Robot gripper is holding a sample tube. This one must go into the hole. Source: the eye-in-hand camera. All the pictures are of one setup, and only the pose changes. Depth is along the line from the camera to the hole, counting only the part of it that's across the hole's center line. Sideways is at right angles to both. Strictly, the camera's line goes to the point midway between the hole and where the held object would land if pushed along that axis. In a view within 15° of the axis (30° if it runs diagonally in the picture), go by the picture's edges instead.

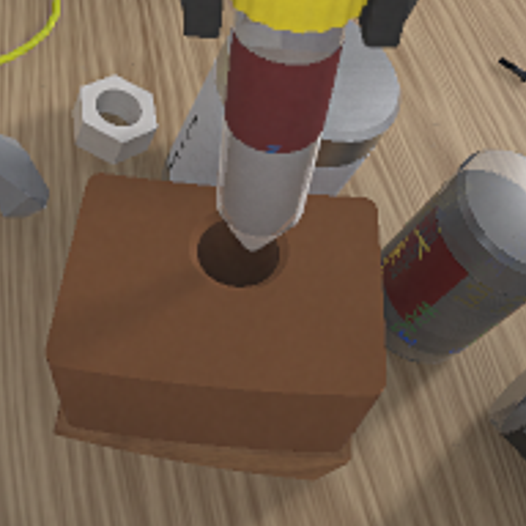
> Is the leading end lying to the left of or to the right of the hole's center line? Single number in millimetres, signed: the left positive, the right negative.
-2.9
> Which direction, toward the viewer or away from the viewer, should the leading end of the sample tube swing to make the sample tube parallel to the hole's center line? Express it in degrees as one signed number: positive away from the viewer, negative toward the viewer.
0
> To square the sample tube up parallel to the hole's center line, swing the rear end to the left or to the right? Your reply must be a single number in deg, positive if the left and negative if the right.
0
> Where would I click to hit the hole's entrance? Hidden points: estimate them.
(239, 247)

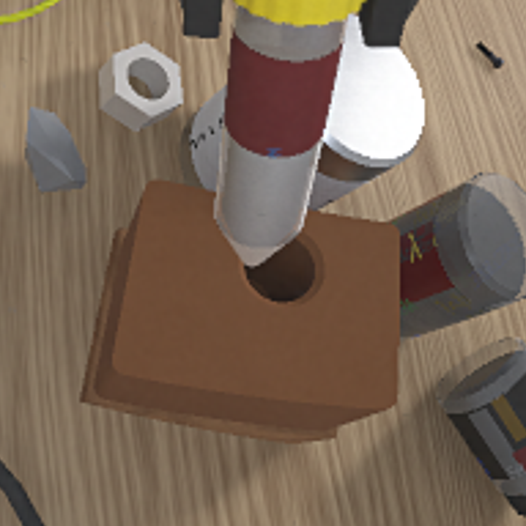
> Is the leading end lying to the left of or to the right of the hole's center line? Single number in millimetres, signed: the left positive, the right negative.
+15.0
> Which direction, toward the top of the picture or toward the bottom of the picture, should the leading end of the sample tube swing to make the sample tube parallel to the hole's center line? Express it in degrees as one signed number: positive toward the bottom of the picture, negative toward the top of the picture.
-16
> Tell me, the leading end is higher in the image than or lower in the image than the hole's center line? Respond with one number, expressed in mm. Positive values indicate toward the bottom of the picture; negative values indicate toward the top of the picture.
+6.3
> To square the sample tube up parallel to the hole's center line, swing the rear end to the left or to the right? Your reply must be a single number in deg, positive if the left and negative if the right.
-9
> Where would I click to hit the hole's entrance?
(282, 265)

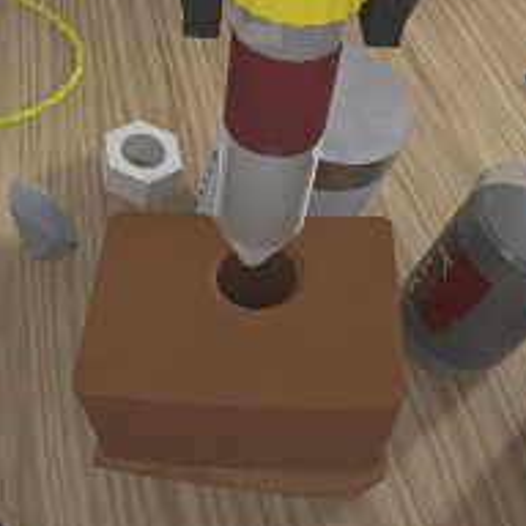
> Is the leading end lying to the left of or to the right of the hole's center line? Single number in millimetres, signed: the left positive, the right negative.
+1.2
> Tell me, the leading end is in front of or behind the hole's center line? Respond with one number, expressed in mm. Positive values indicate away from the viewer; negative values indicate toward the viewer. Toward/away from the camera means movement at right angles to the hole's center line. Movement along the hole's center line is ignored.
-3.4
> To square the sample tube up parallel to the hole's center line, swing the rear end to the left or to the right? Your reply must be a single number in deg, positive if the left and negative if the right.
+6
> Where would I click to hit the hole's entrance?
(257, 272)

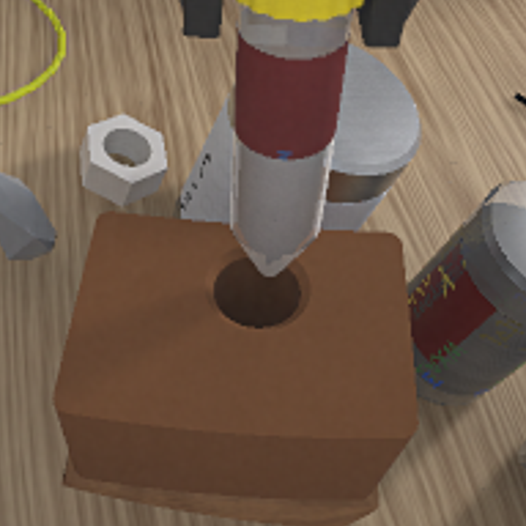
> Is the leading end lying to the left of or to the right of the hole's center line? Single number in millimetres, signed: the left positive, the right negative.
-1.9
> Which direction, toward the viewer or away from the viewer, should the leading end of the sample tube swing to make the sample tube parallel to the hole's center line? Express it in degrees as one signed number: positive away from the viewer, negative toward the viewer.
+2
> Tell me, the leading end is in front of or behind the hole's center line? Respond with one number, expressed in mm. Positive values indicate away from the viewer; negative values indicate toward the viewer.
+5.1
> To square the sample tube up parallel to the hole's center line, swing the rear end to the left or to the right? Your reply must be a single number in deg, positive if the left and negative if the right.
-2
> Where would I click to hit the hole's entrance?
(257, 286)

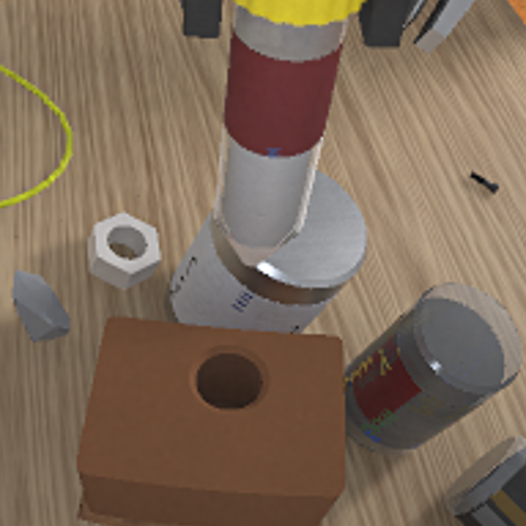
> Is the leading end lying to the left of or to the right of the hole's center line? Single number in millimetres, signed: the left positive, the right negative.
0.0
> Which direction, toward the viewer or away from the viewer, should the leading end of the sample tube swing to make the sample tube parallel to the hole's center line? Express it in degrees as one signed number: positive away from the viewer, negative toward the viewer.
0
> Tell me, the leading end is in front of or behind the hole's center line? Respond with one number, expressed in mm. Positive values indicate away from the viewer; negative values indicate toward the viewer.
0.0
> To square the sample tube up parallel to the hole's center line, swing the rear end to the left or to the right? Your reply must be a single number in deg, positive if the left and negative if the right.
0
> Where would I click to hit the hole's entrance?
(229, 378)

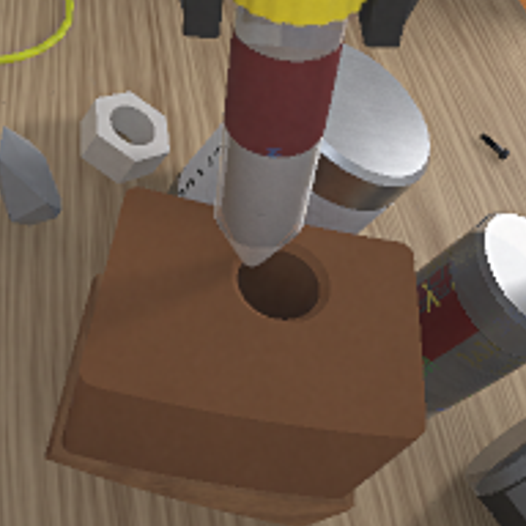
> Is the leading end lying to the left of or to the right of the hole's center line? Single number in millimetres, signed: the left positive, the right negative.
+8.4
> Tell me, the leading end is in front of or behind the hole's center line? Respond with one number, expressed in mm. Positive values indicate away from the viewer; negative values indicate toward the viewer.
+1.3
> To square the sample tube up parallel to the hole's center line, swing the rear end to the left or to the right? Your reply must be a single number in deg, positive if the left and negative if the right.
-9
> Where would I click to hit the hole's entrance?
(281, 279)

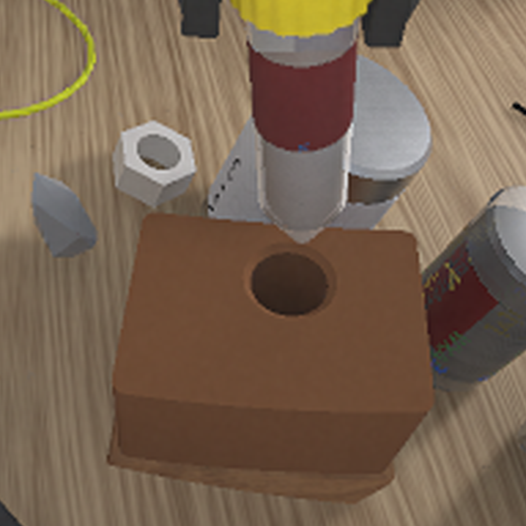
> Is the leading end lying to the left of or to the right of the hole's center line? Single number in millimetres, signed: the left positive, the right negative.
-0.1
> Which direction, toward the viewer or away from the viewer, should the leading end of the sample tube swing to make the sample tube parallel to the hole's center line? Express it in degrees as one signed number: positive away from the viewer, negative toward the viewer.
-7
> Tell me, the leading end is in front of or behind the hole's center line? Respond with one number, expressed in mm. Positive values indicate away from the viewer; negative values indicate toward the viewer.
+2.1
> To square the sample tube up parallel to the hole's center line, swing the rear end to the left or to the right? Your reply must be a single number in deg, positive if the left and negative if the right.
-7
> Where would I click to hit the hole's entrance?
(290, 279)

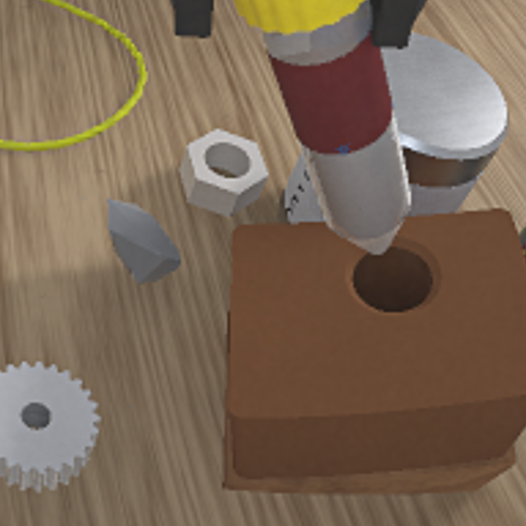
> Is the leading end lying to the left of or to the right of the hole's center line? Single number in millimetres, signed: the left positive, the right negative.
+5.1
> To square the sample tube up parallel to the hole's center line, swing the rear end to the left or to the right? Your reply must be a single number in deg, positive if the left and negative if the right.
-13
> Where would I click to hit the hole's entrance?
(393, 274)
